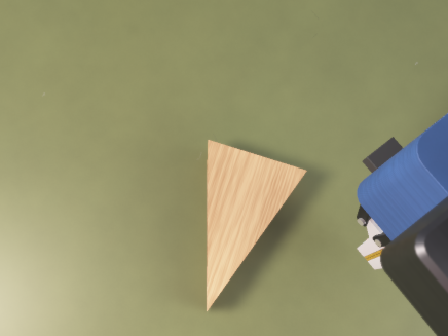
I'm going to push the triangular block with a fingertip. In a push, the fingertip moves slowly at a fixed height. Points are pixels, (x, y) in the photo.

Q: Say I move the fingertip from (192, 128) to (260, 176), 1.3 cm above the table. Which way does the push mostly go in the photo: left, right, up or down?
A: right

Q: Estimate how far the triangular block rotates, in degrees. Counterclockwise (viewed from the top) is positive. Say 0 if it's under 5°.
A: -31
